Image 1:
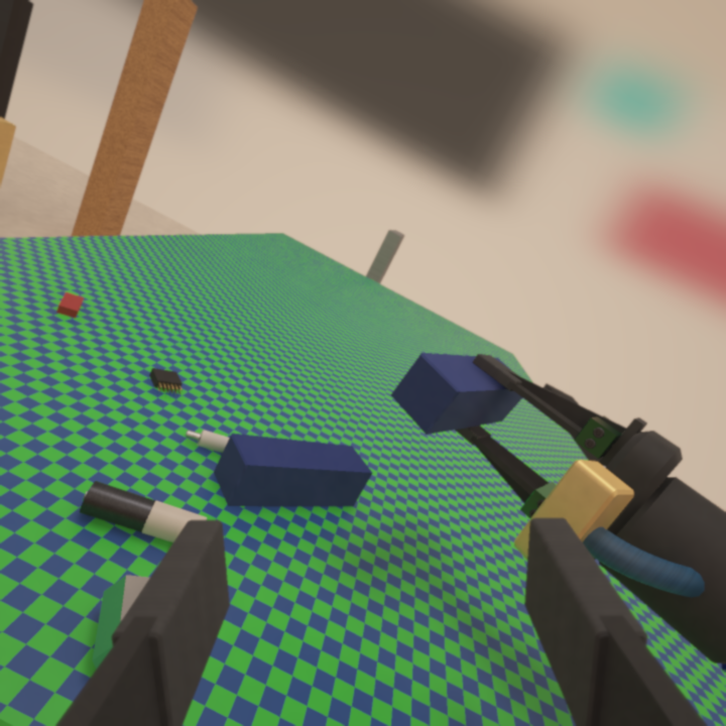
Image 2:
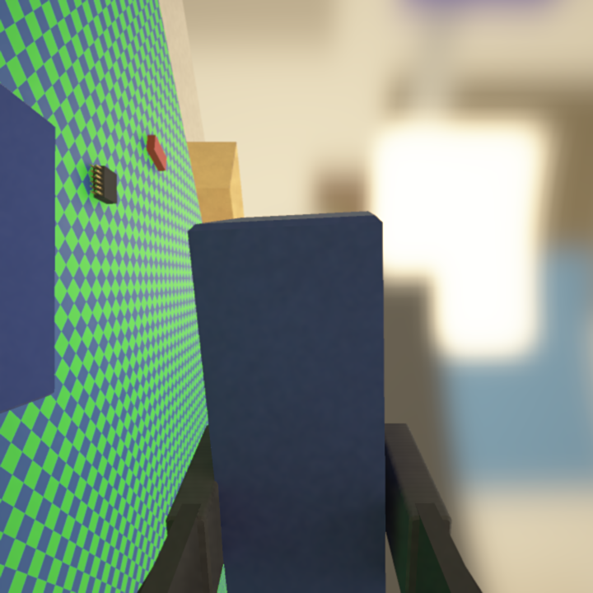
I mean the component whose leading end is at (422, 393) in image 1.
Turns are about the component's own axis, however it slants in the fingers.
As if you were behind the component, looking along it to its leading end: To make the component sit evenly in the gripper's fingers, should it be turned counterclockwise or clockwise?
Clockwise
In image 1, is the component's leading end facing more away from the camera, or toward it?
Toward
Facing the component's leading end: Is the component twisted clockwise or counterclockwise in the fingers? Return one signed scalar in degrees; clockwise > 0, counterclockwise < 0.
+6
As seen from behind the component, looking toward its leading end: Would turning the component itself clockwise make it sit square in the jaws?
Yes
